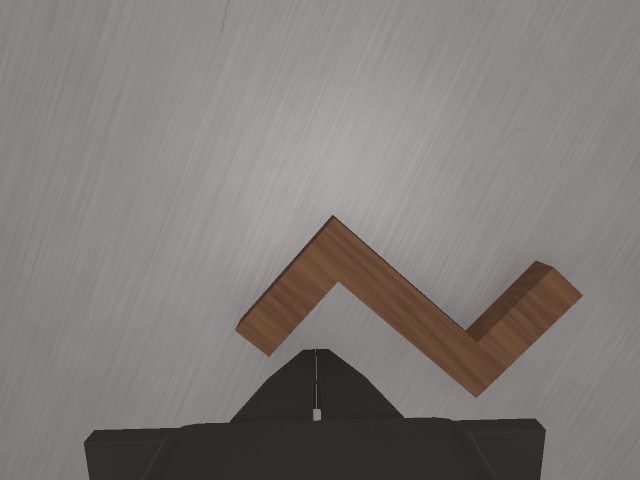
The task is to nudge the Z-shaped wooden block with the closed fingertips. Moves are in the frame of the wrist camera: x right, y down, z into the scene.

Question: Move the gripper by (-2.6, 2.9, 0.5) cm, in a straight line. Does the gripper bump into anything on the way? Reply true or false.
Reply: false
